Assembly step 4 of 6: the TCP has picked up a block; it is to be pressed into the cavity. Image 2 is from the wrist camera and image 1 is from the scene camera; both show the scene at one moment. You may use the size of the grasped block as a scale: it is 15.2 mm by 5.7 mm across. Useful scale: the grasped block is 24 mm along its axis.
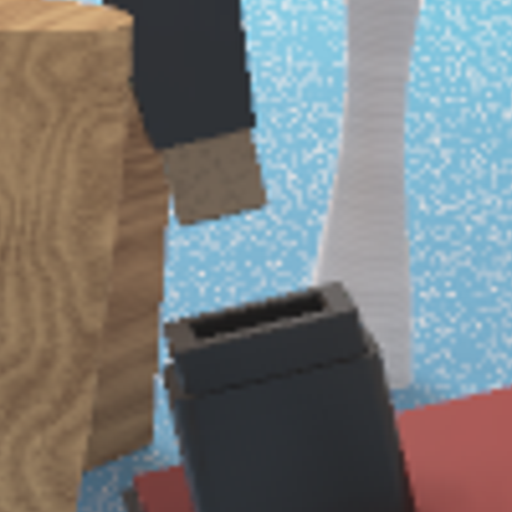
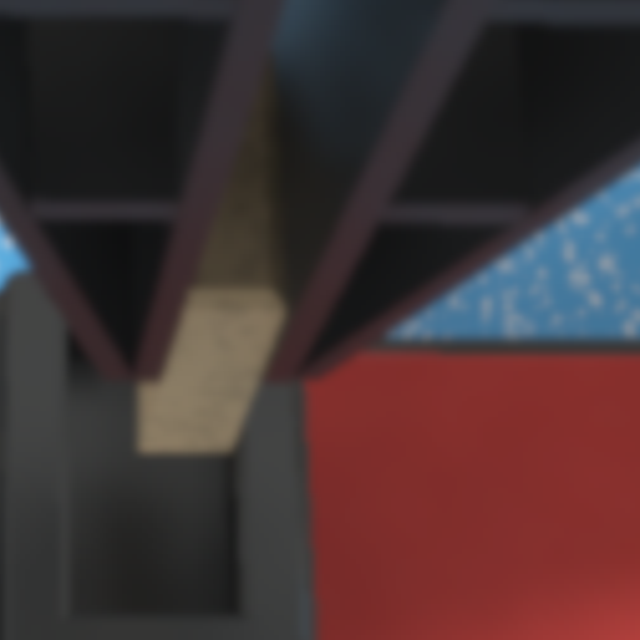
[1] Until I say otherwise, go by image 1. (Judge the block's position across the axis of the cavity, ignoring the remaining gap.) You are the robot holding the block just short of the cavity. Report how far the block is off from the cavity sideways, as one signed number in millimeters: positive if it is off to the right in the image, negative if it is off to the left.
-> -2.1 mm
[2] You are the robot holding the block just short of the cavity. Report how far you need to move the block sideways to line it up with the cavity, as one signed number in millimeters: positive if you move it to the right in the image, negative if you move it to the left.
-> +2.1 mm
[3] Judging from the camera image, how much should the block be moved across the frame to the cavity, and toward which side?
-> 2.1 mm toward the right
